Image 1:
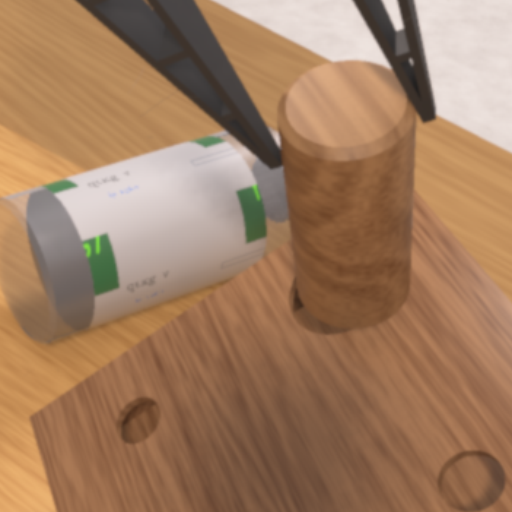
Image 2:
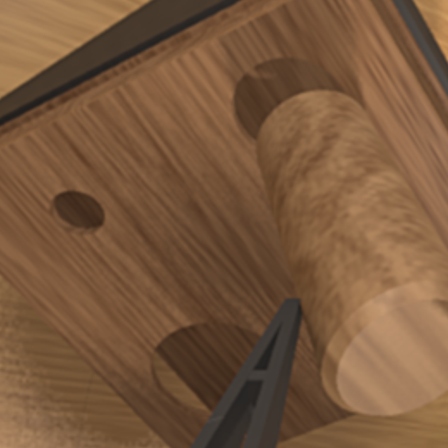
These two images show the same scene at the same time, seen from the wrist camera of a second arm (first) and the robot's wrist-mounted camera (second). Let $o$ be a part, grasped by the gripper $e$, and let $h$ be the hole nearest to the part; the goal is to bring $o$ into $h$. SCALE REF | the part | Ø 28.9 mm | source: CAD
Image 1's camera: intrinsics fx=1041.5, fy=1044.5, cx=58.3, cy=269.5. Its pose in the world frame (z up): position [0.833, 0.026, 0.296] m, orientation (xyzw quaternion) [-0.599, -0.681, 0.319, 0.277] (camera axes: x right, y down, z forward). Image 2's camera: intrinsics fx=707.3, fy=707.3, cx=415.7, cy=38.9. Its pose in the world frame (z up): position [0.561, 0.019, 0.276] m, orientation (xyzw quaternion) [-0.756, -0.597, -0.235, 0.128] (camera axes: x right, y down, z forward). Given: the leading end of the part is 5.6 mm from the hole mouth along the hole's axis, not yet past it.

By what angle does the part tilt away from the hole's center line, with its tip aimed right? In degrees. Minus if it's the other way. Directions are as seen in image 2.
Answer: -20
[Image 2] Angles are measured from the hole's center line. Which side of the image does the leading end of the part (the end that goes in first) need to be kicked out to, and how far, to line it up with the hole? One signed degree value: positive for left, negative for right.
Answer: -20°
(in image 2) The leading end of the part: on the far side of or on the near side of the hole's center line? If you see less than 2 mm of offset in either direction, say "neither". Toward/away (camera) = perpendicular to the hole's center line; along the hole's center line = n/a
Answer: far side
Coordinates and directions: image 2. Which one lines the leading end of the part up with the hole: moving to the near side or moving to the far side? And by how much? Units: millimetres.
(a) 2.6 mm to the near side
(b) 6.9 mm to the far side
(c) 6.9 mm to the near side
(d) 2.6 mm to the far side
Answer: a
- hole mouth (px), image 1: x=339, y=287
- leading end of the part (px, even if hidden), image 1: x=353, y=286
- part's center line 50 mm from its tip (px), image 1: x=347, y=165
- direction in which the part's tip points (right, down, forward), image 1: [0.25, 0.56, 0.79]
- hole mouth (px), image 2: x=290, y=110
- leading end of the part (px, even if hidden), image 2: x=312, y=138
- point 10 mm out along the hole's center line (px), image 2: x=284, y=131
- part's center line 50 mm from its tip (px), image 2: x=372, y=273
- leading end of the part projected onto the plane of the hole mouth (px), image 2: x=315, y=126
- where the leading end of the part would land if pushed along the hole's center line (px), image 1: x=361, y=297
